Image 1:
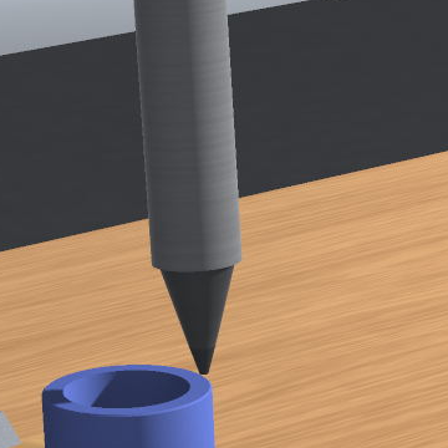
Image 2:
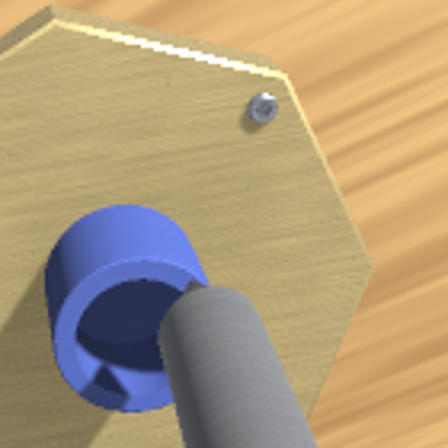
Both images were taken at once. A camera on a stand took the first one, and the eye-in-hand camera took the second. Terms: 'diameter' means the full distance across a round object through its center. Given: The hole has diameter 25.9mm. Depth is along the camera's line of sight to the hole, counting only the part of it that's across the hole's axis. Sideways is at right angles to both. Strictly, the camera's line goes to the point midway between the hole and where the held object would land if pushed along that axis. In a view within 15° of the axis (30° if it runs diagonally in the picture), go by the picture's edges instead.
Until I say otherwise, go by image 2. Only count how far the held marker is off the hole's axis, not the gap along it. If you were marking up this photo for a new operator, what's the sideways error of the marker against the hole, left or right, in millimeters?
Right, 13.6 mm
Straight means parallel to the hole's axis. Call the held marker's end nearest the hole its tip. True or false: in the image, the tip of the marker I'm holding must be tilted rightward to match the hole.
False
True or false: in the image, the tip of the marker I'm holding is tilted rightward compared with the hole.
True
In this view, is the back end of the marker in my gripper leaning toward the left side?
Yes
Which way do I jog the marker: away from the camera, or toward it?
away
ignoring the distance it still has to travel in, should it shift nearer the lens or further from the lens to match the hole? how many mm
further from the lens, 8.1 mm
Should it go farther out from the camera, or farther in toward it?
Farther out from the camera, 8.1 mm.
